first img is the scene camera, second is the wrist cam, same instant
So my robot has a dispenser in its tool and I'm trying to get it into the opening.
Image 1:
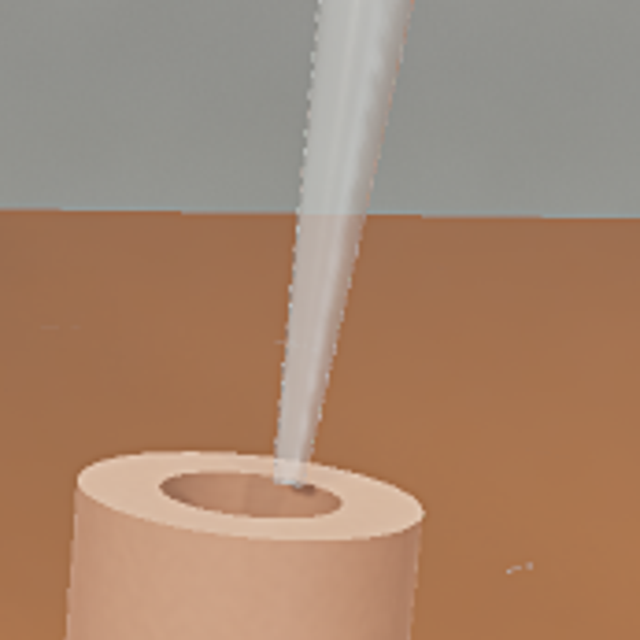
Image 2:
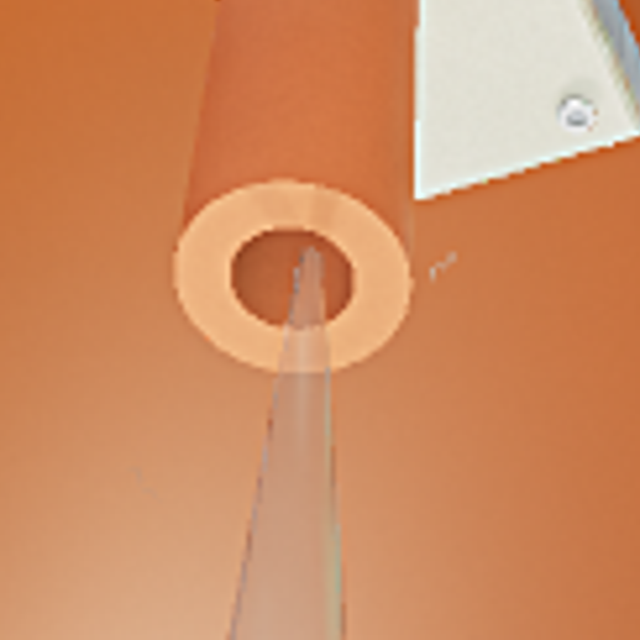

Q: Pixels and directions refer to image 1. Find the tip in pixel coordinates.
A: [288, 483]
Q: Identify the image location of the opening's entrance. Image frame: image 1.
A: [251, 494]
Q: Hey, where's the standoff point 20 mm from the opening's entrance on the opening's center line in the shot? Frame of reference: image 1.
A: [285, 111]
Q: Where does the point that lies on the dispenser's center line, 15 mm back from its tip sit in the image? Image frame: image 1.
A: [333, 199]
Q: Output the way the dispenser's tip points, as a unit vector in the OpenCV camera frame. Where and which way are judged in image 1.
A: [-0.17, 0.97, 0.16]
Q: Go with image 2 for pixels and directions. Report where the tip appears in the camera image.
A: [310, 257]
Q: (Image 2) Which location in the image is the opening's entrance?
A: [292, 278]
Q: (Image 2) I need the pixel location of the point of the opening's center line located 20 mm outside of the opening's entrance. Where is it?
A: [271, 488]
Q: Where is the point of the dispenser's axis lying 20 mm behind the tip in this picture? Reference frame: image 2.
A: [301, 418]
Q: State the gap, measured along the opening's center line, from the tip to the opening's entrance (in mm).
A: 0.3
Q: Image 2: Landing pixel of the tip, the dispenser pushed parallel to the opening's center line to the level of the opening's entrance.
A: [310, 254]
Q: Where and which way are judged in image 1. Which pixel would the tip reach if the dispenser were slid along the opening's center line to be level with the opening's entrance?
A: [287, 489]
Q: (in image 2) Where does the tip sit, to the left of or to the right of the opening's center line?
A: right
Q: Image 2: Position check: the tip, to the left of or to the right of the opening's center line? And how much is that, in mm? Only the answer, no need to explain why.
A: 1.2 mm right
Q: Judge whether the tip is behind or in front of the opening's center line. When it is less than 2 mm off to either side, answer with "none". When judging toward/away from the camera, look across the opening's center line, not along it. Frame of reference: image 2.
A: in front
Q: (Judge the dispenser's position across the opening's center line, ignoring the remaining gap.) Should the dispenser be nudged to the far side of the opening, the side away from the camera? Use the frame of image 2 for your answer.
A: Yes
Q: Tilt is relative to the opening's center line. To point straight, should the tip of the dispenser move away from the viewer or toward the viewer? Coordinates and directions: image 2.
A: toward
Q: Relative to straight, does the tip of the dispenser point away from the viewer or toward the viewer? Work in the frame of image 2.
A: away
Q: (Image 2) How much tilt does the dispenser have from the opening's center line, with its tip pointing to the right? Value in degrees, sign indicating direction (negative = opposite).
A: -1
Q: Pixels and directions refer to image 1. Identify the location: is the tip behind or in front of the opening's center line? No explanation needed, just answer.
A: behind
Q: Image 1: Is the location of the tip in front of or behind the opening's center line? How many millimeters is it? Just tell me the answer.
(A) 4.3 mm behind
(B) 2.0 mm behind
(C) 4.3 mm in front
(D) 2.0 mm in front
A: B
